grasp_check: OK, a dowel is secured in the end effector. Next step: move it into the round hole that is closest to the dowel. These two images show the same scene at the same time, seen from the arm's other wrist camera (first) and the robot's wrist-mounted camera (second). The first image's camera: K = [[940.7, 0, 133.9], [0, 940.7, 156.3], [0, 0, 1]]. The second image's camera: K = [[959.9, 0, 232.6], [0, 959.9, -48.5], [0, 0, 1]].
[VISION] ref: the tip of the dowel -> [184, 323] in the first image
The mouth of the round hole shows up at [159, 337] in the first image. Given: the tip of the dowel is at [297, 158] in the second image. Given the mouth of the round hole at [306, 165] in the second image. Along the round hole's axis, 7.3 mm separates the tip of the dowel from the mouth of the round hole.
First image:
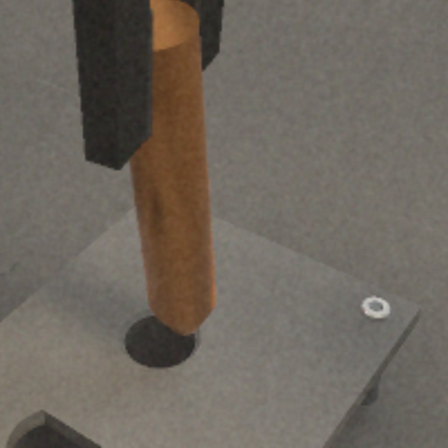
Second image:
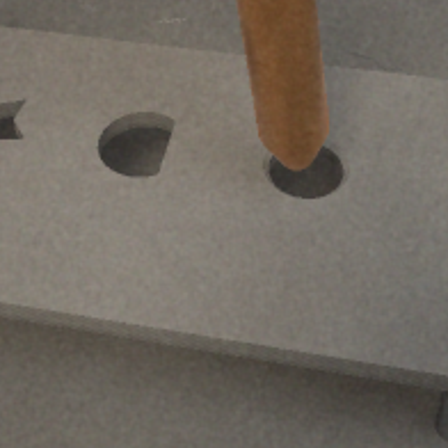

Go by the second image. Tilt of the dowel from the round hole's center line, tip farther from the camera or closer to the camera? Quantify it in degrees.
1 degree farther

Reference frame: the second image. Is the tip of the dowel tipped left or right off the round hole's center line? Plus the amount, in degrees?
8 degrees right

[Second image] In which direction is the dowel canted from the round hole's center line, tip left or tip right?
Right

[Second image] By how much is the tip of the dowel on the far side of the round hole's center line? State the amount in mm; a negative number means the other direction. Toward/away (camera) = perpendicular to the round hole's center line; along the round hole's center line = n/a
-5

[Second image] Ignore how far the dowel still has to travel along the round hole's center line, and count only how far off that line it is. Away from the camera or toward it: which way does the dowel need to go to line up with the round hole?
away

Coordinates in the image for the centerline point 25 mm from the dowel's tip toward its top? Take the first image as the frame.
[173, 209]

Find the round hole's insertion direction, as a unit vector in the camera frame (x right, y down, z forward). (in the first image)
[0.04, 0.81, 0.59]

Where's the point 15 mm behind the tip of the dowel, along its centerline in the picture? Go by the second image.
[287, 80]

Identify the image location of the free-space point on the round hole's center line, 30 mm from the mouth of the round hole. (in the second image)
[316, 9]

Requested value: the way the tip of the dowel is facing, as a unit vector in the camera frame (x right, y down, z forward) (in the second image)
[0.13, 0.81, 0.57]

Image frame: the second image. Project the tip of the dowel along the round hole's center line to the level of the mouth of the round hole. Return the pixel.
[295, 192]

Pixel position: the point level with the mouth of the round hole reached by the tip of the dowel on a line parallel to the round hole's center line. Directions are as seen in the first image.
[185, 355]
